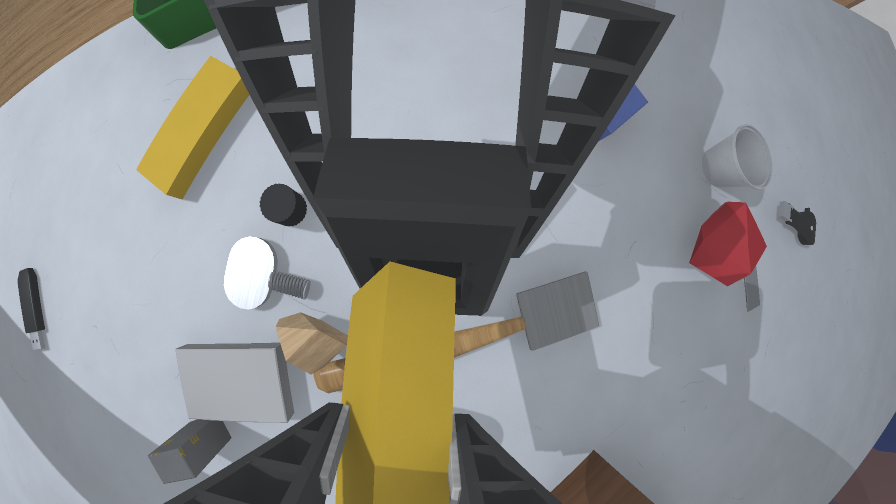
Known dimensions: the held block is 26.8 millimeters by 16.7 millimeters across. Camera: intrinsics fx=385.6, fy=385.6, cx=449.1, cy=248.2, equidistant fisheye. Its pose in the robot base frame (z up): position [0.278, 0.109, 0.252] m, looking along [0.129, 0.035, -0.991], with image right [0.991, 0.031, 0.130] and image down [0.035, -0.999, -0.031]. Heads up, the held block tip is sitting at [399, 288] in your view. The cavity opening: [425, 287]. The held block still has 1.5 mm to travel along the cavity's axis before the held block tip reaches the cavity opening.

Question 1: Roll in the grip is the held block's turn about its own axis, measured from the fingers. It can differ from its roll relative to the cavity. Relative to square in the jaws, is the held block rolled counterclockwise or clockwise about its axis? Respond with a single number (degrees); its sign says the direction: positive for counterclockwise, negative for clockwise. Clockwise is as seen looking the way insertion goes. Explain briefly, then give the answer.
Across its leading end, its midline runs from [368, 280] to [428, 294]
Square in the fingers, that would run from [367, 285] to [432, 290]
So it's rolled about 26° clockwise
Final answer: -26
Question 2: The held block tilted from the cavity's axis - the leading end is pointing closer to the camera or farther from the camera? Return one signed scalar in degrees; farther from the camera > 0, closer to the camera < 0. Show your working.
Leading end at [399, 288]
50 mm back along its center line: [387, 491]
If it were straight, that would be at [384, 490]
The difference has a component of 1.1 px closer to the camera
At about 0.79 px/mm, that's 1.1 / 0.79 = 1.4 mm
Its back end leans asin(1.4 / 50) = 2° that way, so its leading end points farther from the camera
Final answer: +2
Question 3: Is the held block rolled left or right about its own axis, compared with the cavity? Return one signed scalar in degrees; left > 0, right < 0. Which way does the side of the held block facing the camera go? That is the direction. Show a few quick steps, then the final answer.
Across its leading end, its midline runs from [368, 280] to [428, 294]
Matched to the cavity, that would run from [367, 286] to [432, 289]
So it's rolled about 29° right
Final answer: -29
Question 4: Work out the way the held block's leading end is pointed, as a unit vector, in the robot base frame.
[0.05, 0.91, -0.42]
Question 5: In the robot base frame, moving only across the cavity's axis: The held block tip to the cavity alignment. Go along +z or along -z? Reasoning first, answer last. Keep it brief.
Move right ≈ 6.5 mm, along [1.00, -0.06, 0.04]
Move farther from the camera ≈ 1.8 mm, along [0.01, -0.40, -0.92]
z: 6.5 × 0.04 + 1.8 × -0.92 = -1.4 mm
Final answer: -z
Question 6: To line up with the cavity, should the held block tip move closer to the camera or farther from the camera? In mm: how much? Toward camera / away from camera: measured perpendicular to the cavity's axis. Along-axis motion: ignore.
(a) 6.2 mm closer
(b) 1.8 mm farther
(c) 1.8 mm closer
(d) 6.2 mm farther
b
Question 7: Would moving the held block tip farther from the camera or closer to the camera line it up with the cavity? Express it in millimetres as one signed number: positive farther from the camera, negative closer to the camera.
+1.8
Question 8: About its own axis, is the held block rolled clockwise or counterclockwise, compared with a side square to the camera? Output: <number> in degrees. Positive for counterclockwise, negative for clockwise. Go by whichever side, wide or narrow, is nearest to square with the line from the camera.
-22
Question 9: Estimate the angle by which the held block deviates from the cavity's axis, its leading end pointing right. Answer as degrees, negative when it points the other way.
-1
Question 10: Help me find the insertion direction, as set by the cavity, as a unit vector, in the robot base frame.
[0.07, 0.92, -0.39]
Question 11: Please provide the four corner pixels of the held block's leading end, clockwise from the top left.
[352, 295], [389, 261], [455, 278], [407, 307]
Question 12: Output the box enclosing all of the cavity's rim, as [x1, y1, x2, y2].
[378, 261, 468, 306]
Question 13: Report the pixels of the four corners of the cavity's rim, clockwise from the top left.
[378, 261], [468, 266], [460, 306], [392, 302]
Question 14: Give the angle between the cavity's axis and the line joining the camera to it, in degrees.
70
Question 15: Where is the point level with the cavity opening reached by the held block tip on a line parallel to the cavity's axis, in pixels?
[400, 282]
